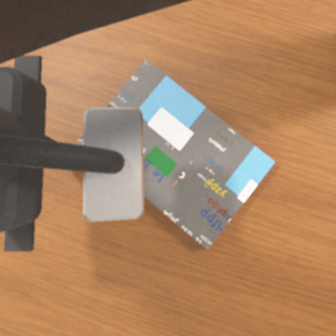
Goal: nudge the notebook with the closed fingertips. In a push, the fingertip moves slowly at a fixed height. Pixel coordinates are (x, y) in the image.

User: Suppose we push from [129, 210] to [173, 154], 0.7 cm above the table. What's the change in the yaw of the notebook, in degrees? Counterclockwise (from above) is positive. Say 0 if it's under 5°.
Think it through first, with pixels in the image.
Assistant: In the image, it goes mostly up.
The center of mass is at [176, 151].
The push's line passes through the center of mass.
Pushing up, through the center of mass, slides it with almost no turn.
Answer: 0
